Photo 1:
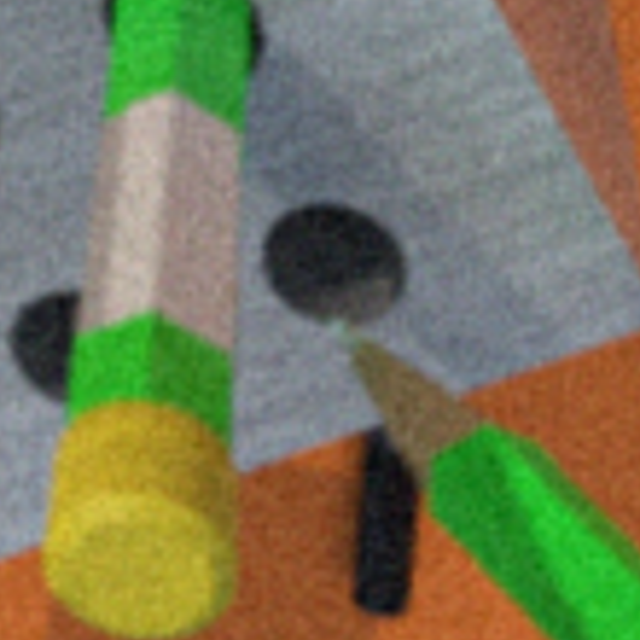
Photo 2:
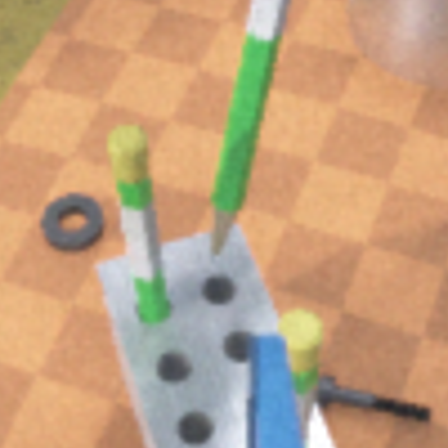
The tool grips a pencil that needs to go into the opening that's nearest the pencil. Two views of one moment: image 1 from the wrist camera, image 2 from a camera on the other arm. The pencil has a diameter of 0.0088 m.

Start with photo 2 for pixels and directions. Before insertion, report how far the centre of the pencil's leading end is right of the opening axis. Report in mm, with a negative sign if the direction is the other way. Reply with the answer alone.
-1.3
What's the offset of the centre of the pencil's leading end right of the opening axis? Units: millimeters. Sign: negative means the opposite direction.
-1.3
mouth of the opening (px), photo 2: [219, 289]
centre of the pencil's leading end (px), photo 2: [212, 267]
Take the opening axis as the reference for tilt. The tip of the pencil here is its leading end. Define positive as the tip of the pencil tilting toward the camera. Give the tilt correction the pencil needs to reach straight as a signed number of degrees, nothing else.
-27
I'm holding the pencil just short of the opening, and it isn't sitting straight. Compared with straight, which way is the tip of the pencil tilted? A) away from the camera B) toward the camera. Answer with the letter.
B
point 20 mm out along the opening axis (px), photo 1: [336, 393]
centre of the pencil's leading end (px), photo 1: [330, 319]
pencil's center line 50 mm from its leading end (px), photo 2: [250, 95]
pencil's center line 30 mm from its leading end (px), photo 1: [570, 568]
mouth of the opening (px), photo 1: [335, 265]
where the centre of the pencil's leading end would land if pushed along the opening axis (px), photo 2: [214, 290]
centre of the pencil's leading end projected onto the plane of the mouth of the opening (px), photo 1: [330, 249]
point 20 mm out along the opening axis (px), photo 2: [216, 250]
